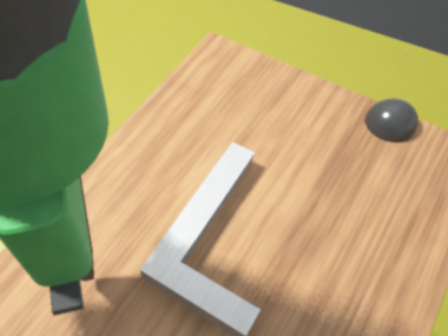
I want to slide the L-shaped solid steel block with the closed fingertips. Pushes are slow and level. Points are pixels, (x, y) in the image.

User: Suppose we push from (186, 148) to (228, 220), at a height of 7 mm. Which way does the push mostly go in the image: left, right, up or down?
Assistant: down

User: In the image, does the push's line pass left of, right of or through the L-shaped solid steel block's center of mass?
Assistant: Right of it

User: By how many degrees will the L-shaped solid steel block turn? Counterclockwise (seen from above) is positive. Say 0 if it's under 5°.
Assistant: -27
